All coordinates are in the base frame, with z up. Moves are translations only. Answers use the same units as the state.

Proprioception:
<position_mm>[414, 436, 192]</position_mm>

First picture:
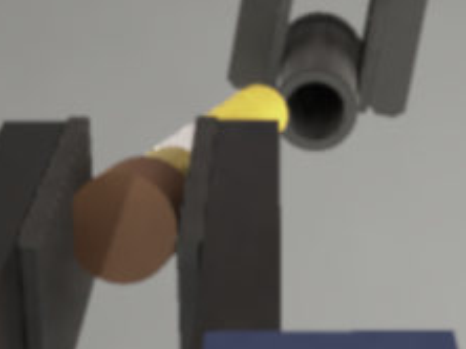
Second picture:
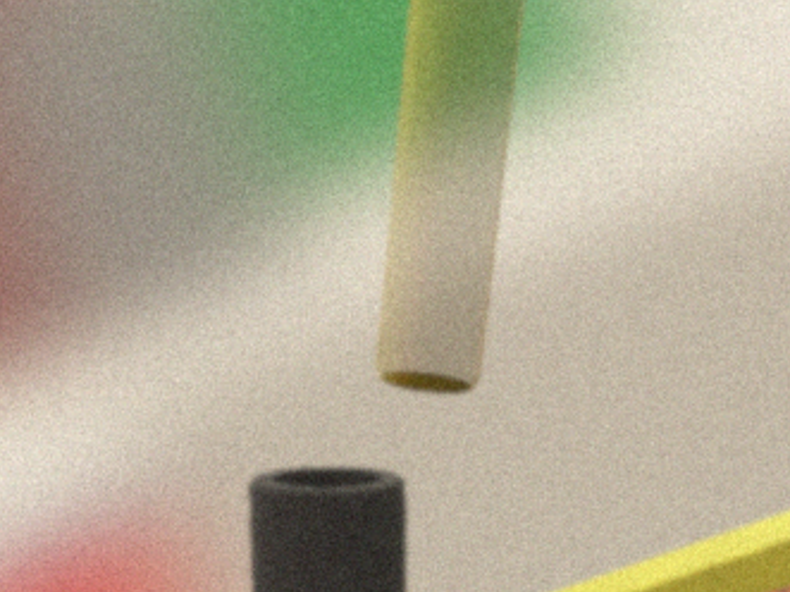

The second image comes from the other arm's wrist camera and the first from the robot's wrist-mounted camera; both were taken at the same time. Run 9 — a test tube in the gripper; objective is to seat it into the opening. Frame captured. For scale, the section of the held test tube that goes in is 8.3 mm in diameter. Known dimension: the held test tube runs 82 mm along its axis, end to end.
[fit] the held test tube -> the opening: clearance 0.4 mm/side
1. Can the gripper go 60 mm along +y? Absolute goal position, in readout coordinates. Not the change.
[414, 496, 192]
